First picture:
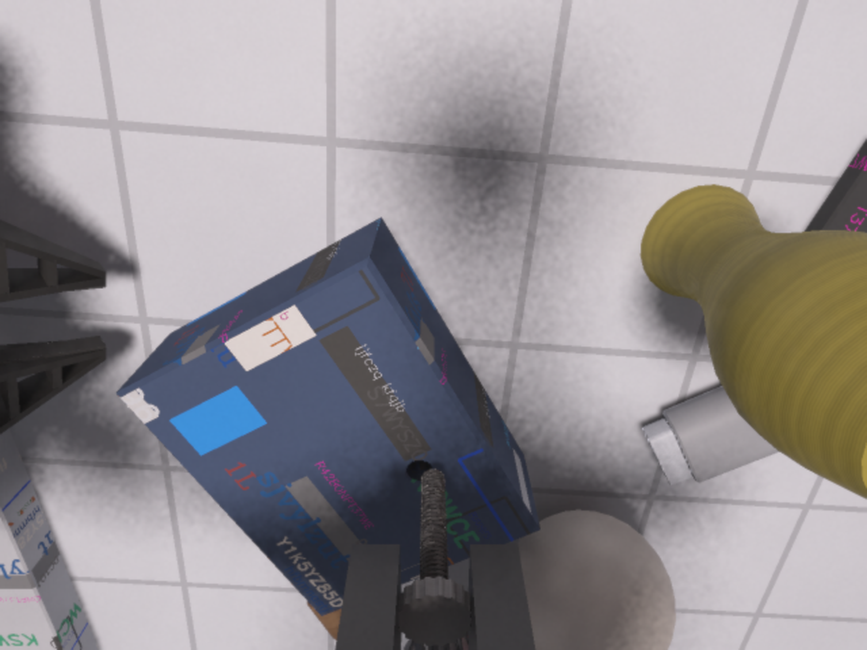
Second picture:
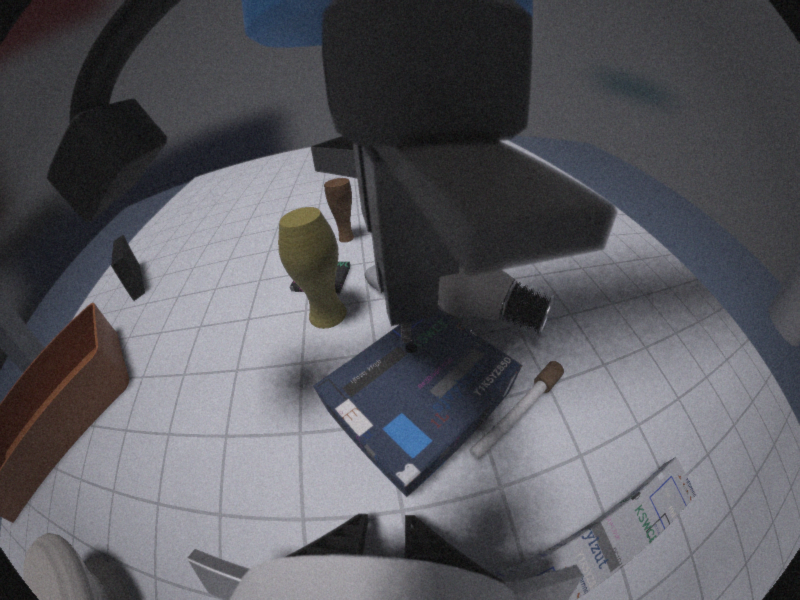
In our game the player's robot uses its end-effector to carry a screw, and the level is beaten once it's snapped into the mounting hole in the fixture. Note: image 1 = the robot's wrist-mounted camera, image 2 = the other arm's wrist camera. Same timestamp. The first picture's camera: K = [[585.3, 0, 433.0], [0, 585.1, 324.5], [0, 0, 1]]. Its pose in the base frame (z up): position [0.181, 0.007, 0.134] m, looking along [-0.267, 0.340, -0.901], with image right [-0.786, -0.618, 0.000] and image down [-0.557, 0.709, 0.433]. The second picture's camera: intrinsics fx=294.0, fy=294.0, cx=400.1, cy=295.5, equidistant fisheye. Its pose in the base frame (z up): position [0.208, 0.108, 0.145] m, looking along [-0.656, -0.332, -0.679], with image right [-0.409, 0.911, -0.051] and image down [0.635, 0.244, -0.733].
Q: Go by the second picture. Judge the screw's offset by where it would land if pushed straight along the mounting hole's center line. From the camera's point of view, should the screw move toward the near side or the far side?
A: Toward the near side.
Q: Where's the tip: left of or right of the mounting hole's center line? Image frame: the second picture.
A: left
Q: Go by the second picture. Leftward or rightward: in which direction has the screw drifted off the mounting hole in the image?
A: Leftward
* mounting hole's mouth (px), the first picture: (419, 471)
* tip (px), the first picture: (433, 477)
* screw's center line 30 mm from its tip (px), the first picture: (434, 603)
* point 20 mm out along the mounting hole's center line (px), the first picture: (417, 543)
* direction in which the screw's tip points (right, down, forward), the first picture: [-0.01, -0.44, 0.90]
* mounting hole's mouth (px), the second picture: (411, 347)
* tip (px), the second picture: (406, 339)
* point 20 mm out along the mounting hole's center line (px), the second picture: (410, 318)
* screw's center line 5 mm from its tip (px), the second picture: (406, 332)
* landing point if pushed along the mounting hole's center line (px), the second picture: (406, 343)
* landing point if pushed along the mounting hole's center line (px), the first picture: (433, 466)
